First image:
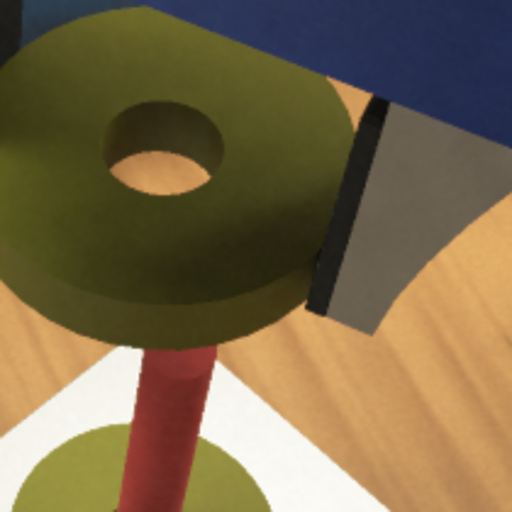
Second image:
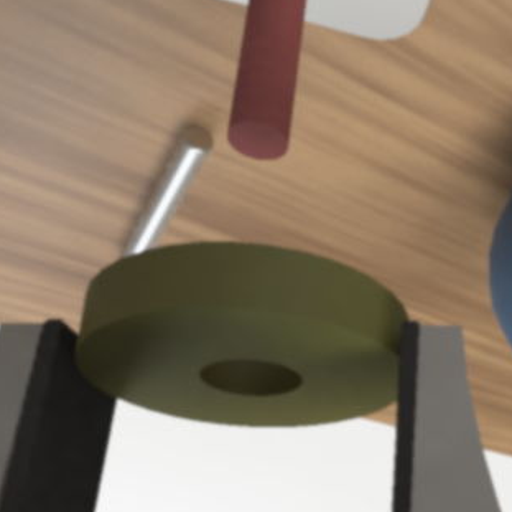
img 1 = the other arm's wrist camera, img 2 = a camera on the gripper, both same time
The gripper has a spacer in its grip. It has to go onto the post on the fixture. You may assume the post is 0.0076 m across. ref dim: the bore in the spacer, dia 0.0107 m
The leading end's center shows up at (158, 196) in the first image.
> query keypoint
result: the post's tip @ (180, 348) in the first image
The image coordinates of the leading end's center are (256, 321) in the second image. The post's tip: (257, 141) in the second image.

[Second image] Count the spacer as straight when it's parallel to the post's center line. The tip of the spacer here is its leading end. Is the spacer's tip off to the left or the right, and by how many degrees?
The left, 3°
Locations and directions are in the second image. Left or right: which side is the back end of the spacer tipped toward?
Right
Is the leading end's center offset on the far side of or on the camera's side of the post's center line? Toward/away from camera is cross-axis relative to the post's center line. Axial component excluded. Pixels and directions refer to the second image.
Camera's side
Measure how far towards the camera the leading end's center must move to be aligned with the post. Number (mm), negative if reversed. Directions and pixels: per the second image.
-4
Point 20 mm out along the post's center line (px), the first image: (203, 232)
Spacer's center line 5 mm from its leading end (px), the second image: (253, 362)
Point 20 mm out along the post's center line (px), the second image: (238, 281)
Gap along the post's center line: 27 mm
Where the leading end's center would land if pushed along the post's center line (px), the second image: (281, 124)
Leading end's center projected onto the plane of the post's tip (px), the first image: (133, 356)
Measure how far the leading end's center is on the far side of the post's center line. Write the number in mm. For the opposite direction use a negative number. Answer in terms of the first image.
-2
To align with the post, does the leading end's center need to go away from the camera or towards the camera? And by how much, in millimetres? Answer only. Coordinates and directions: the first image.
Away, 2 mm
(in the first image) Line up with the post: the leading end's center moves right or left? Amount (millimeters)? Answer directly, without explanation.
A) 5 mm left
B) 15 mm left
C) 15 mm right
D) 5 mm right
D
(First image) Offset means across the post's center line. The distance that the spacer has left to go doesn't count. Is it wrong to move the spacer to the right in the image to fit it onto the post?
No
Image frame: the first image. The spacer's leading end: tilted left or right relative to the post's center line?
Right
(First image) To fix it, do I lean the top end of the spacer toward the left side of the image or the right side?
Right side
